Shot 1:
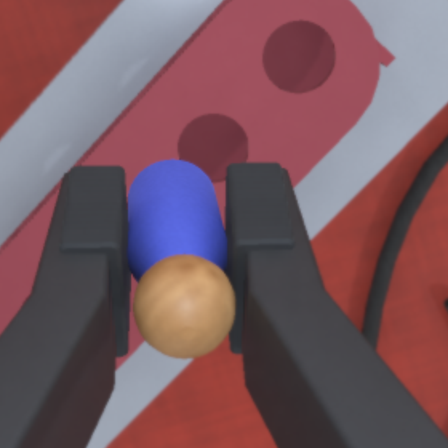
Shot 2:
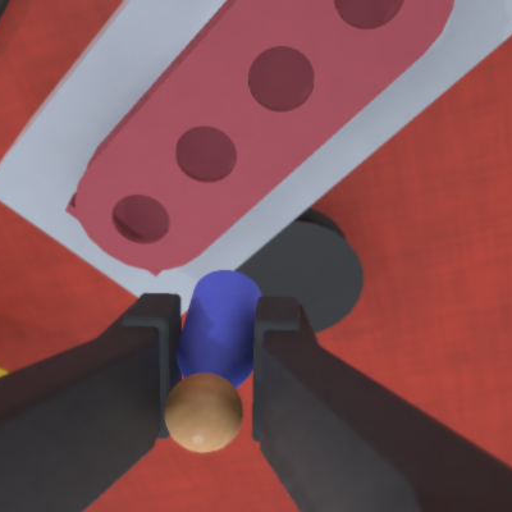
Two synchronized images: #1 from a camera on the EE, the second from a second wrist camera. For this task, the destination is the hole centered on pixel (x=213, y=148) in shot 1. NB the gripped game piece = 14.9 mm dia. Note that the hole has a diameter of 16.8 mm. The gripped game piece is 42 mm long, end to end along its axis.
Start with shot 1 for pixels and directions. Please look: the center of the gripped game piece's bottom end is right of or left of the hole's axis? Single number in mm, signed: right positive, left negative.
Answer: -9.8
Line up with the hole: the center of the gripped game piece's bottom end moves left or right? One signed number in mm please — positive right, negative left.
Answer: 9.8
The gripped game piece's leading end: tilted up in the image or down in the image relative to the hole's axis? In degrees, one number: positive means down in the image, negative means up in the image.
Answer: -5
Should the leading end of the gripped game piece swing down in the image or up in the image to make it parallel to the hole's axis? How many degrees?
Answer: 5 degrees down
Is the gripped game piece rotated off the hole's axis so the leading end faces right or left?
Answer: left
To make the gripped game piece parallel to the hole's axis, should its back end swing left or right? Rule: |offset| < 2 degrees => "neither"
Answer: left
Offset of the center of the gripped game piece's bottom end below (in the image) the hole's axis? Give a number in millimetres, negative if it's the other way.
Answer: -5.2
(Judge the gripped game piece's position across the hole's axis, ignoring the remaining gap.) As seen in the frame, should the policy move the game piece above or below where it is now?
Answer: Below
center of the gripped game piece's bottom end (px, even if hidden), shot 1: (171, 199)
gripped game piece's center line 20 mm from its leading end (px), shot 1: (178, 252)
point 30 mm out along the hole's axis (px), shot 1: (220, 185)
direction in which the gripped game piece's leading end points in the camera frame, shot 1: [-0.06, -0.33, 0.94]
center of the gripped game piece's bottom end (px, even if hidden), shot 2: (227, 298)
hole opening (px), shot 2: (205, 155)
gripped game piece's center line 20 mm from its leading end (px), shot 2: (215, 356)
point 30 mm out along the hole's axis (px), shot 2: (194, 212)
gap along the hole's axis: 55.9 mm
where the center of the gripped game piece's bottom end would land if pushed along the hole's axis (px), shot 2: (241, 173)
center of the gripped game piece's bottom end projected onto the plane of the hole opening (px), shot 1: (171, 127)
